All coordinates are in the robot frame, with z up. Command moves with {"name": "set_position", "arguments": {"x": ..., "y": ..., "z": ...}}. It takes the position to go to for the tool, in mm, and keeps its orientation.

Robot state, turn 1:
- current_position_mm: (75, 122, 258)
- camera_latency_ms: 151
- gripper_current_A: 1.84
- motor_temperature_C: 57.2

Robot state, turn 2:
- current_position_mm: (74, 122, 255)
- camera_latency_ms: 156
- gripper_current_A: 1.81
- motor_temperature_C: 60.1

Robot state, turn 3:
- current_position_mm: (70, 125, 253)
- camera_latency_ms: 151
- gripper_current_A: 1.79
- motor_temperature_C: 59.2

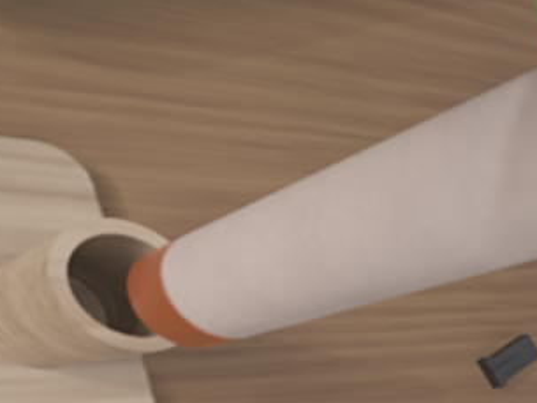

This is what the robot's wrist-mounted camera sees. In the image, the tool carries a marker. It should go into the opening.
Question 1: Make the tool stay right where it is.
{"name": "set_position", "arguments": {"x": 70, "y": 125, "z": 253}}
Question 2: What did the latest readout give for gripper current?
1.79 A
